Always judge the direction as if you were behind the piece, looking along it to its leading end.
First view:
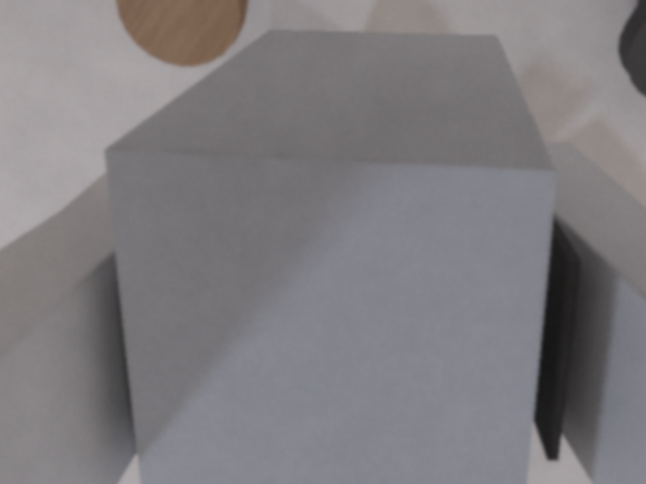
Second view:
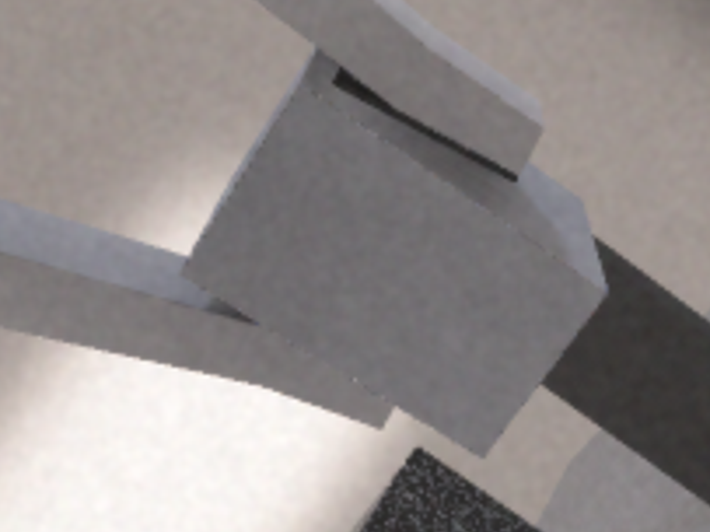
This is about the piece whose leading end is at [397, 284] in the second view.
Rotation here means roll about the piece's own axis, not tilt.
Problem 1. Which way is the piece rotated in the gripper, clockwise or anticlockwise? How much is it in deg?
anticlockwise, 7 deg
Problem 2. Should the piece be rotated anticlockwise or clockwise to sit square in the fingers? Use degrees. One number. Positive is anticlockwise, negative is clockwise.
-7
